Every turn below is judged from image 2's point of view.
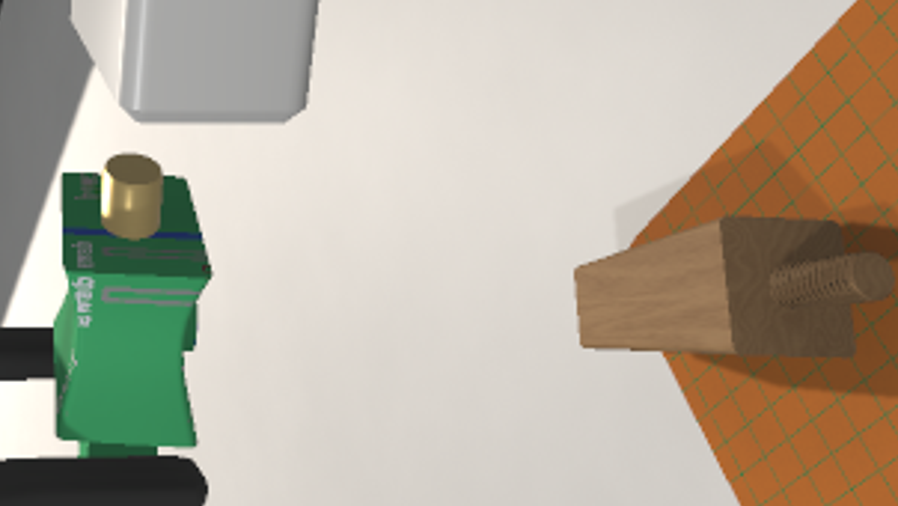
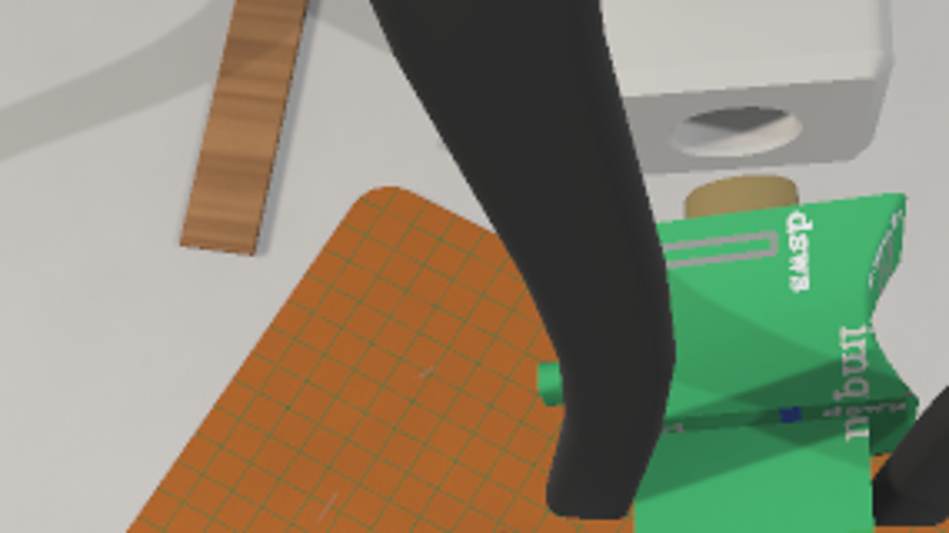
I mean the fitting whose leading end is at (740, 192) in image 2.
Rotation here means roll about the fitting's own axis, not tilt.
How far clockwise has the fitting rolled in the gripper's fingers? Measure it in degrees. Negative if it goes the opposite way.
-16
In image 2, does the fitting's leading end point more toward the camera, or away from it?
Away
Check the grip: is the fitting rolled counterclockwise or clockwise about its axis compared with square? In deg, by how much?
16 deg counterclockwise
